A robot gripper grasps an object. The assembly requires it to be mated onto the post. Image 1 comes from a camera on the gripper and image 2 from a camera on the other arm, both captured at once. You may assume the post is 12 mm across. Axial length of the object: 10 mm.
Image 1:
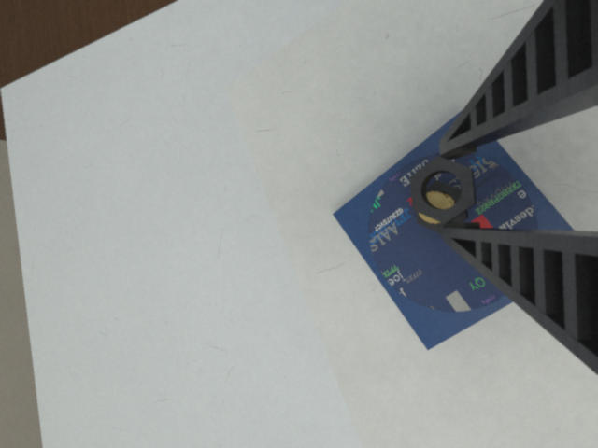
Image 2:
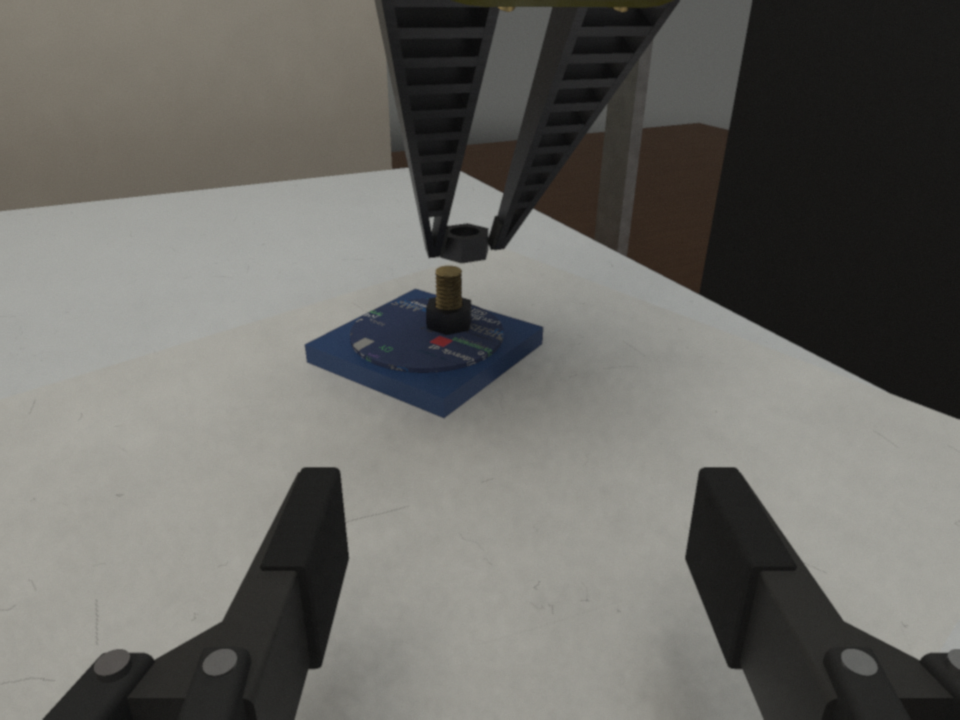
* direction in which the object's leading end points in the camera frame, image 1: [0.45, -0.04, 0.89]
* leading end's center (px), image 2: (464, 254)

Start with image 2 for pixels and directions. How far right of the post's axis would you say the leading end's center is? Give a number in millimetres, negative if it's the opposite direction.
6.9

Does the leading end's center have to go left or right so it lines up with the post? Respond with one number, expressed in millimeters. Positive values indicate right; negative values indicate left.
-6.9
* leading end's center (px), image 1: (445, 191)

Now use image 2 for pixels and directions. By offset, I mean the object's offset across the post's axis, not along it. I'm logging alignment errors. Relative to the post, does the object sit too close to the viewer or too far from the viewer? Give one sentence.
It sits too close to the viewer.
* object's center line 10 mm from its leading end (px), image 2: (464, 231)
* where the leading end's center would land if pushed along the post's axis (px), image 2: (464, 272)
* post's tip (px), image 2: (448, 270)
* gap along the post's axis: 8.2 mm
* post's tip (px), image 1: (433, 207)
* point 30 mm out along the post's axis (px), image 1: (418, 207)
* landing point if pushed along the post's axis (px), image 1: (447, 191)

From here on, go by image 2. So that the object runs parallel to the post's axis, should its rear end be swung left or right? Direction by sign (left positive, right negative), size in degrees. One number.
0.0
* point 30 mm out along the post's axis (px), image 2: (447, 201)
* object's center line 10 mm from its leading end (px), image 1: (441, 189)

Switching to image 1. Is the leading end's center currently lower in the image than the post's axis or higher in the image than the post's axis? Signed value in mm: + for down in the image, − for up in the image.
-5.7

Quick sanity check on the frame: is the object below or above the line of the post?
Above
